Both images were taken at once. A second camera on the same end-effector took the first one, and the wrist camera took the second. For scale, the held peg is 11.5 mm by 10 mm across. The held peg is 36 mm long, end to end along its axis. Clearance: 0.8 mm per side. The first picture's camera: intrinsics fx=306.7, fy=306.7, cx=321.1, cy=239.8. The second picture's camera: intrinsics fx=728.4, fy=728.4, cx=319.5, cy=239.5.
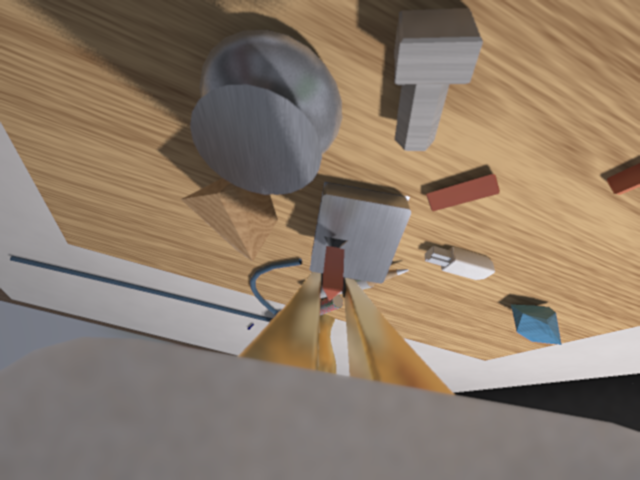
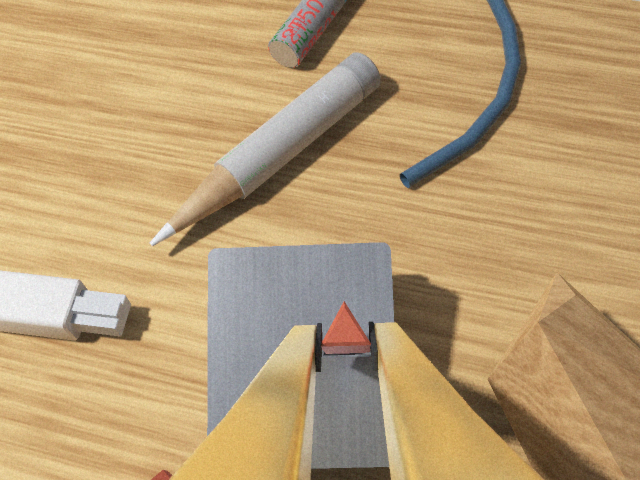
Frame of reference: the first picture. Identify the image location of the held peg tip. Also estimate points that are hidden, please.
[334, 250]

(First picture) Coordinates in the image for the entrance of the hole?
[334, 243]

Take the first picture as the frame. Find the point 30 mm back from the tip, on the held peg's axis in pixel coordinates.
[331, 285]

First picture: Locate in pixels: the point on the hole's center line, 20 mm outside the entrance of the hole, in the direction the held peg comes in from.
[333, 264]

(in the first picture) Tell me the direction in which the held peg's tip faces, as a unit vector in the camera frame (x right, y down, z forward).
[0.08, -0.60, 0.80]

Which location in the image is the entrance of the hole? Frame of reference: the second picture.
[347, 340]

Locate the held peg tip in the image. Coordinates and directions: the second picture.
[347, 340]

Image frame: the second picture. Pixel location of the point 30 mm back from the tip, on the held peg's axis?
[345, 332]

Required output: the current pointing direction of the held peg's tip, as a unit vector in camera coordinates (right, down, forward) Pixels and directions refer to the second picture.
[0.05, 0.20, 0.98]

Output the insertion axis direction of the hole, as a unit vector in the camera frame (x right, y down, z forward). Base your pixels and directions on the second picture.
[0.05, 0.20, 0.98]

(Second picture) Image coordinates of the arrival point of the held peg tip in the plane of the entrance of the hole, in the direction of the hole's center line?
[347, 342]

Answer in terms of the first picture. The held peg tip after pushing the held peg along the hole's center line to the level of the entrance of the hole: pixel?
[335, 243]

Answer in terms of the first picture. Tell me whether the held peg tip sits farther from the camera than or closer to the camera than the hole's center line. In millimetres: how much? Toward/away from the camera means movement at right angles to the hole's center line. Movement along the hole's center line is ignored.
closer, 1 mm

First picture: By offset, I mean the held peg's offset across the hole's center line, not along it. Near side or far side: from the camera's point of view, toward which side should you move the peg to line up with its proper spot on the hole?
Far side

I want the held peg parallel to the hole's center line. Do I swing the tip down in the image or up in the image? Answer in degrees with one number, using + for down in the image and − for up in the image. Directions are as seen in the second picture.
0.0

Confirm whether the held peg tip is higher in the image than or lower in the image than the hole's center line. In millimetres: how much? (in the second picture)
lower, 1 mm

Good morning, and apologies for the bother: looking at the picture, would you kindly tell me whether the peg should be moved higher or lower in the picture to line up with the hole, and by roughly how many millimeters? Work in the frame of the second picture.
Higher, by 1 mm
